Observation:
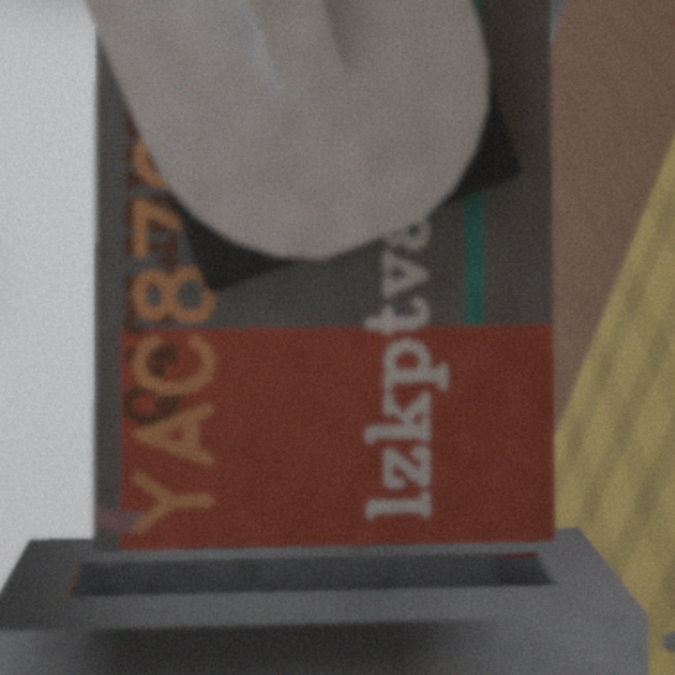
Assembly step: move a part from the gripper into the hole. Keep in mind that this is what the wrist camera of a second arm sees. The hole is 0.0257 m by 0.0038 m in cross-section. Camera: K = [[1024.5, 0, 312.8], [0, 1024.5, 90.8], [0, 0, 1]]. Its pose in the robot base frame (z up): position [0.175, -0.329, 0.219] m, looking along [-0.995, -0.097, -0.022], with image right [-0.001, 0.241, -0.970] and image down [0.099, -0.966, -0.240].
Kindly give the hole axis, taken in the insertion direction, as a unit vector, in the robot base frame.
[0.13, -0.96, -0.24]
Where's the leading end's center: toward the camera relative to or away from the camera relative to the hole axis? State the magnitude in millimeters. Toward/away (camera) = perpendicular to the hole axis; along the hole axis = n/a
toward, 2.0 mm
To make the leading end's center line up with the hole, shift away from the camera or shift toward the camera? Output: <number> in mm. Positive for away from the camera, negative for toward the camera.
2.0
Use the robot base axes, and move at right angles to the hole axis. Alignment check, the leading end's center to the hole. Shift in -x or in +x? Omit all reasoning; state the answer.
-x
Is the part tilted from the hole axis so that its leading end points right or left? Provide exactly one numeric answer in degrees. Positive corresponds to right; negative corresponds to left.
0.0
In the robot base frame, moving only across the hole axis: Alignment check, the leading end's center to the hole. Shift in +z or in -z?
+z
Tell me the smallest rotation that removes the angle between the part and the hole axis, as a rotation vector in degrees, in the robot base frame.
[0, 0, 0]
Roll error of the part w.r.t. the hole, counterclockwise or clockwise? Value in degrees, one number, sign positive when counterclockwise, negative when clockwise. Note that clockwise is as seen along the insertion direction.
0.0
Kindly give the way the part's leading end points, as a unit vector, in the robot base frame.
[0.13, -0.96, -0.24]
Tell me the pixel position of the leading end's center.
[325, 539]
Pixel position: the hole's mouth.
[312, 573]
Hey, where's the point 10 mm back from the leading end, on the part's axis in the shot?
[325, 349]
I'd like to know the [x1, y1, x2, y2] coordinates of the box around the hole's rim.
[68, 553, 554, 595]
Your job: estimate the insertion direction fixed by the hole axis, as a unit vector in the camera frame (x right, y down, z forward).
[0.00, 1.00, -0.03]
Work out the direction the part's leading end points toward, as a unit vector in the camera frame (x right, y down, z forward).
[0.00, 1.00, -0.03]
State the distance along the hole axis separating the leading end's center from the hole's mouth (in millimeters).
2.6 mm
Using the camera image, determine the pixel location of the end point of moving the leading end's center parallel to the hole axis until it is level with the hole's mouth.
[325, 590]
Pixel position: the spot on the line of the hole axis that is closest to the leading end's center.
[312, 525]
